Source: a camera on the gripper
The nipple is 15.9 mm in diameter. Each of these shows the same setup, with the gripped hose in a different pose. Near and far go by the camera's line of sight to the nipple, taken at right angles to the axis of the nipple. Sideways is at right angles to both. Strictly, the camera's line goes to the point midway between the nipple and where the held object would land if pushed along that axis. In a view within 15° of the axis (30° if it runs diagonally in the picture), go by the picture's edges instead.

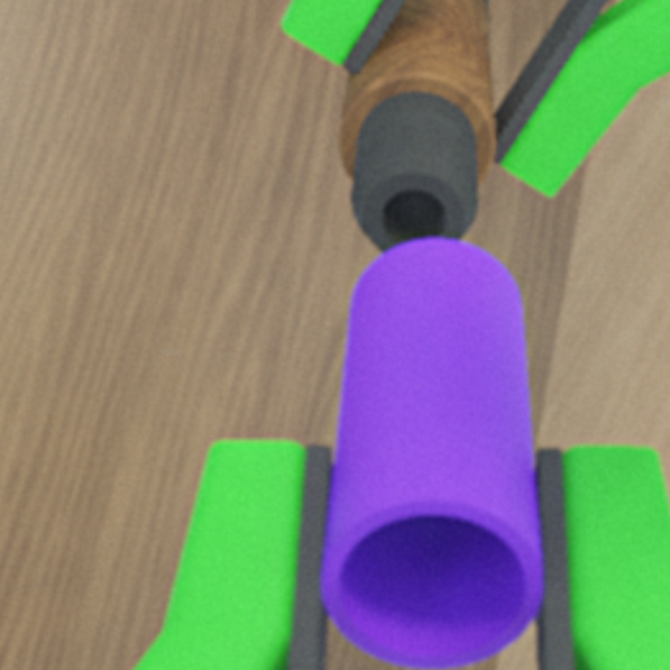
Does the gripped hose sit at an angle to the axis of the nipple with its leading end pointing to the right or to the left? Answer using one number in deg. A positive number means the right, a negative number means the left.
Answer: 0
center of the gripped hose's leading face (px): (436, 312)

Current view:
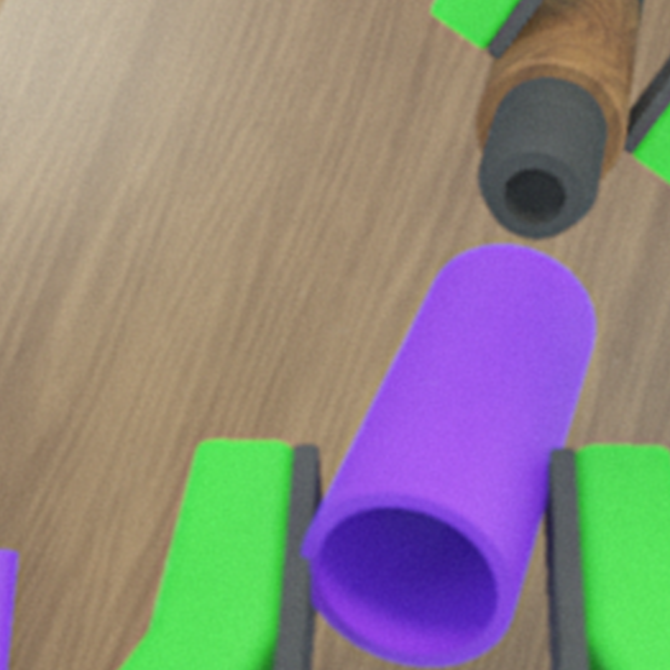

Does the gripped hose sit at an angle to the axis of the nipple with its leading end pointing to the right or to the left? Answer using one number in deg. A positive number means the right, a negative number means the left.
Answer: 5
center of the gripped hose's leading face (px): (510, 320)

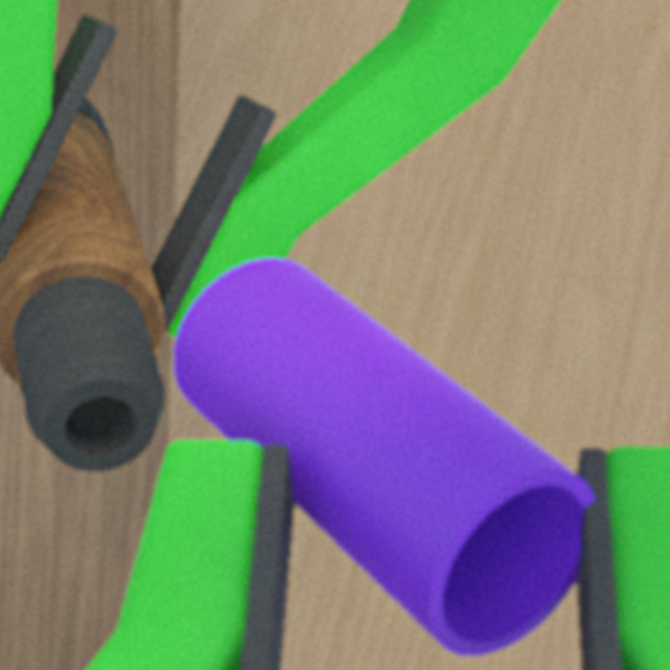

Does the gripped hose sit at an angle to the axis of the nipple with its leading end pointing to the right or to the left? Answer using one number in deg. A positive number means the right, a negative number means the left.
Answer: -19
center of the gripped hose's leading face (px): (250, 337)

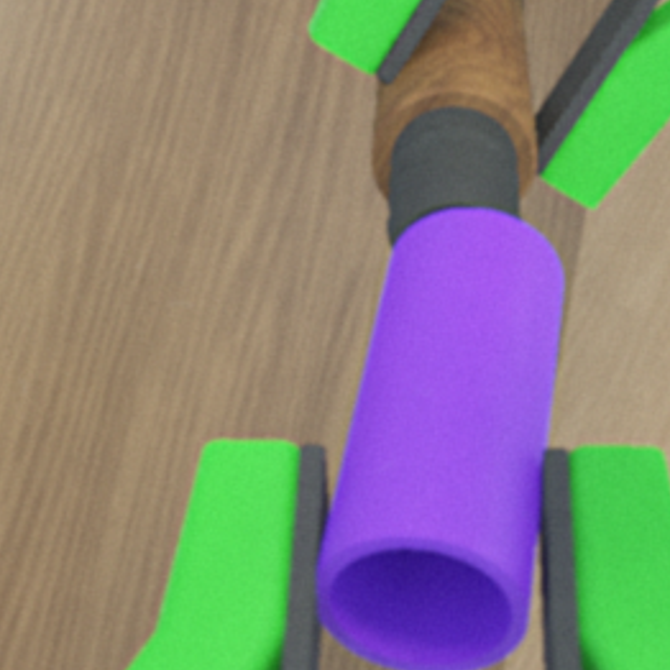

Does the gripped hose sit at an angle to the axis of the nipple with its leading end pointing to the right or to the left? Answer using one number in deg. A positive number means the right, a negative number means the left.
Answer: 7
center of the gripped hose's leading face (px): (475, 276)

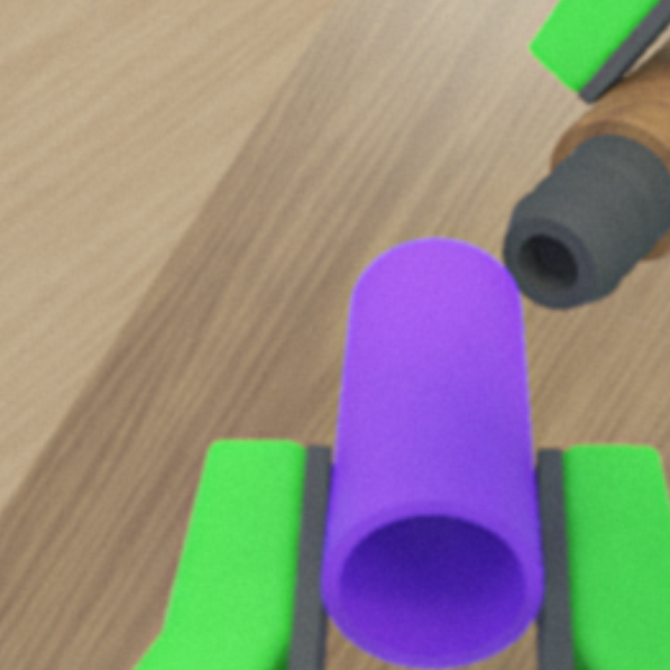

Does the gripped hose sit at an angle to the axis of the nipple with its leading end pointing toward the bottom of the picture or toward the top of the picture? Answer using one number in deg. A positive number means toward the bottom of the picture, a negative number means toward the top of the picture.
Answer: -22
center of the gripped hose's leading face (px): (436, 312)

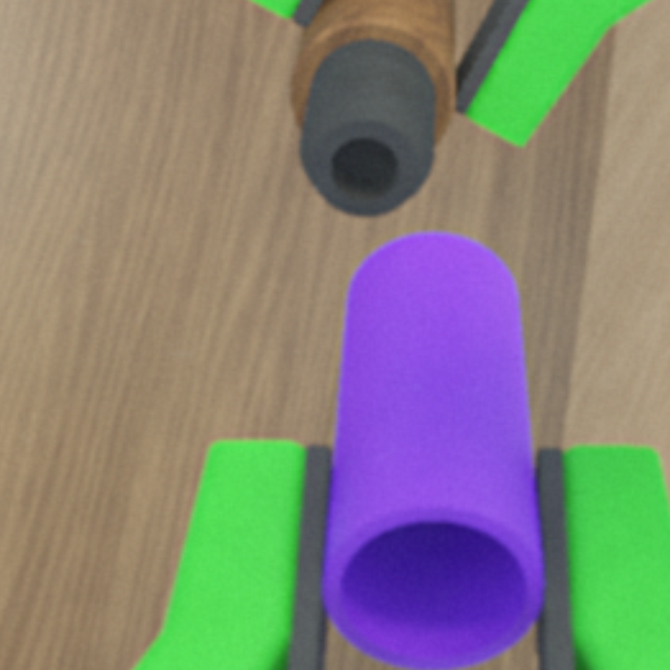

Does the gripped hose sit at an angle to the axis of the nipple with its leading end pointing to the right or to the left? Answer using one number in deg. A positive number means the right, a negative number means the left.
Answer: -1
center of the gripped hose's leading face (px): (432, 305)

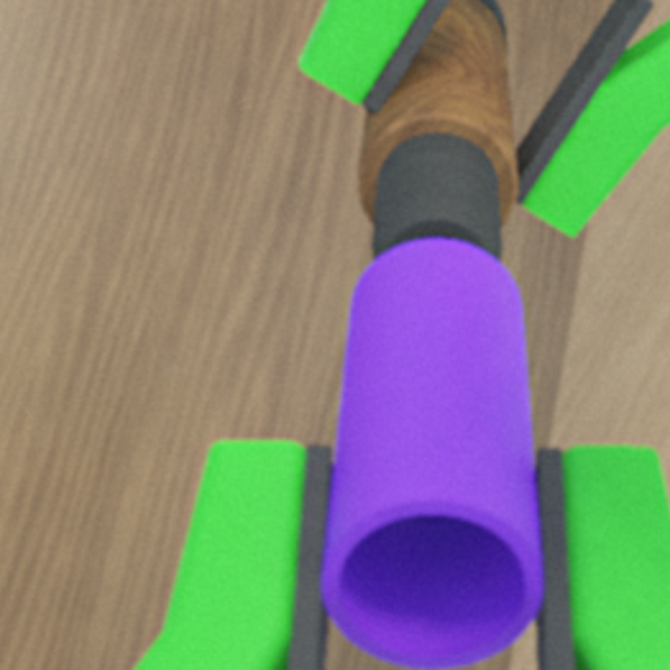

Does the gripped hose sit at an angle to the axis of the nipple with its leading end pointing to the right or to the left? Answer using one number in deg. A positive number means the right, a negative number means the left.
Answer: 0
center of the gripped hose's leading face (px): (436, 312)
